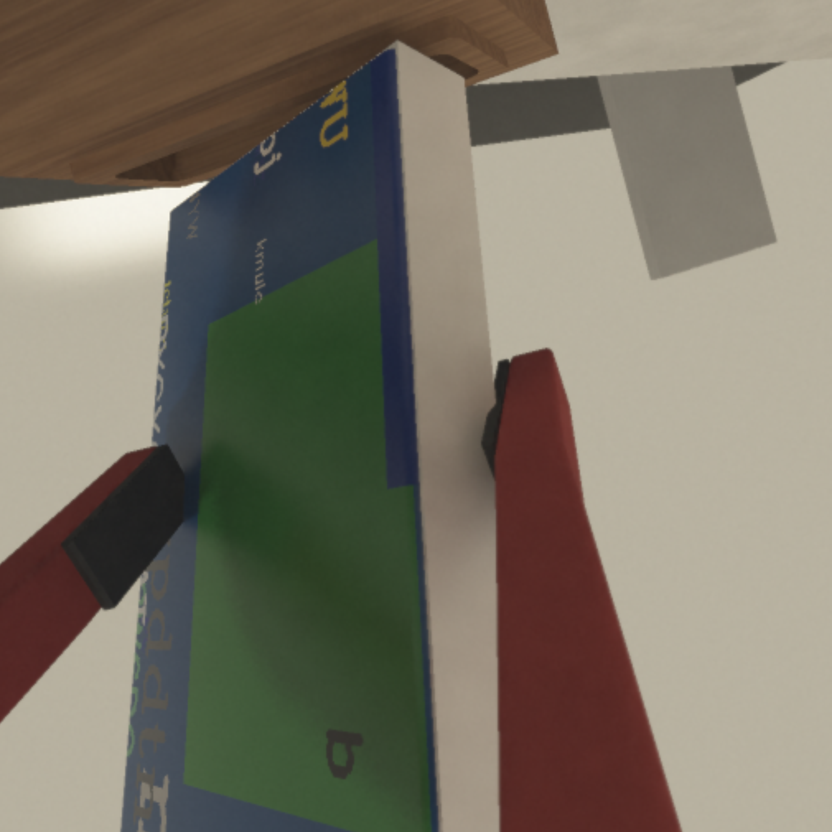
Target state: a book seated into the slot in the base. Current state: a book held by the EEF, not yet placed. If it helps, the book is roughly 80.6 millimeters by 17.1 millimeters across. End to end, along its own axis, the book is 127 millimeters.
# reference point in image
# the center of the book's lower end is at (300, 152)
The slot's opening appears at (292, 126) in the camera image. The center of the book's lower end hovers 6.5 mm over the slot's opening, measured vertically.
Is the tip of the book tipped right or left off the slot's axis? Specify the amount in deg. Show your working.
Tip at (300, 152)
50 mm back along its center line: (298, 395)
If it were straight, that would be at (361, 386)
The difference has a component of 59.2 px left
At about 5.59 px/mm, that's 59.2 / 5.59 = 10.6 mm
Its rear end leans asin(10.6 / 50) = 12° that way, so its tip points right
=> 12 deg right
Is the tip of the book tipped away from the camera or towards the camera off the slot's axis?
away
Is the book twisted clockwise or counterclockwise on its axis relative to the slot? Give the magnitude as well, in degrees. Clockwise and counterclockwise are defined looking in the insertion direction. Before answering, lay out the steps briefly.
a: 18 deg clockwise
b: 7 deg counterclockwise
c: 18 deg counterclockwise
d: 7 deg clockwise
Across its tip, its midline runs from (264, 139) to (332, 163)
Matched to the slot, that would run from (272, 135) to (324, 166)
So it's rolled about 18° counterclockwise
=> c
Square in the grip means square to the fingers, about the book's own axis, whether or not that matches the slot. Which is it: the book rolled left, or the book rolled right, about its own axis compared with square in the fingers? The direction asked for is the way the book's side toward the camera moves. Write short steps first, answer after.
Across its tip, its midline runs from (264, 139) to (332, 163)
Square in the fingers, that would run from (278, 134) to (319, 168)
So it's rolled about 28° left
=> left
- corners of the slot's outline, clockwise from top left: (107, 178), (443, 51), (483, 73), (180, 182)
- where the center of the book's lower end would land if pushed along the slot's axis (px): (292, 121)
